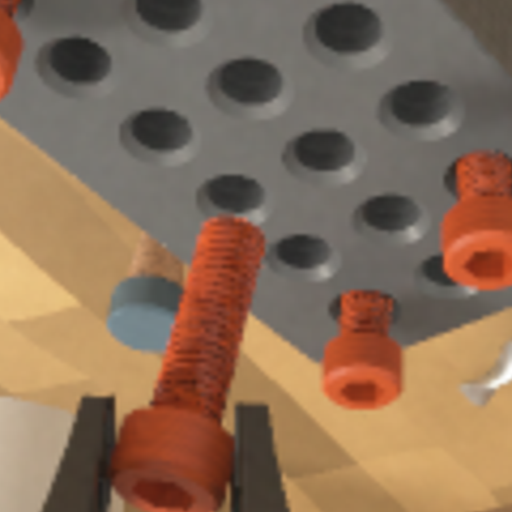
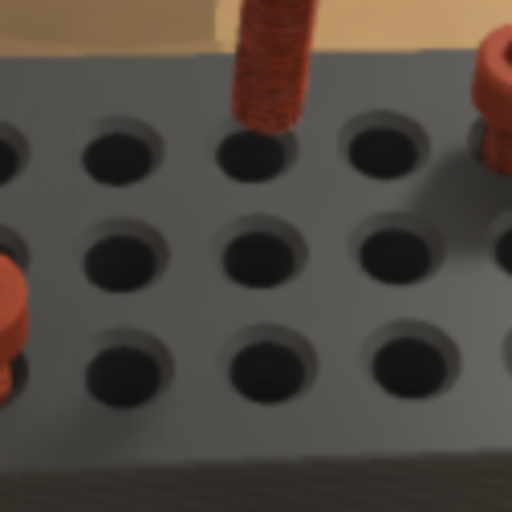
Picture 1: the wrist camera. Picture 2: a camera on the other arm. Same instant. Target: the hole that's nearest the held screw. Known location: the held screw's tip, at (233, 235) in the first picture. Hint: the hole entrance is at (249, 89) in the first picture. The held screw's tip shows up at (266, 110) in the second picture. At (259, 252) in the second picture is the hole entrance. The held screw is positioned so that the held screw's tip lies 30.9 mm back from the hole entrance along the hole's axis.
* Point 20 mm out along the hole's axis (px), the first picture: (238, 181)
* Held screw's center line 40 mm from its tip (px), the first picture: (169, 473)
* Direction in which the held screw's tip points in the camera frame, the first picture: [0.22, -0.71, 0.67]
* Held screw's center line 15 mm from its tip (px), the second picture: (277, 24)
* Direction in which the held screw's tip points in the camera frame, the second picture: [-0.11, 0.70, 0.71]
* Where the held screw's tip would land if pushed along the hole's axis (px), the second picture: (258, 253)
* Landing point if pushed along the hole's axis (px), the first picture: (251, 89)
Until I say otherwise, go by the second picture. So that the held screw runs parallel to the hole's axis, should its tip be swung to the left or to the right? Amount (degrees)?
Right, 3°
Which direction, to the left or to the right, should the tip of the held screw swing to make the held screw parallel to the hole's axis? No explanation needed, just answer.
Right
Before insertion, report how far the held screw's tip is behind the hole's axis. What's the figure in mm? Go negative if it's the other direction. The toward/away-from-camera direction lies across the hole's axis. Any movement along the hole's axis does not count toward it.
-0.3
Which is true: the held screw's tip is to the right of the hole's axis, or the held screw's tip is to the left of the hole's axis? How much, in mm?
0.0 mm
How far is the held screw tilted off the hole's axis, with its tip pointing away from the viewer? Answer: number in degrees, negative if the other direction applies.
-6
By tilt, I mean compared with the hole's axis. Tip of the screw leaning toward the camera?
Yes
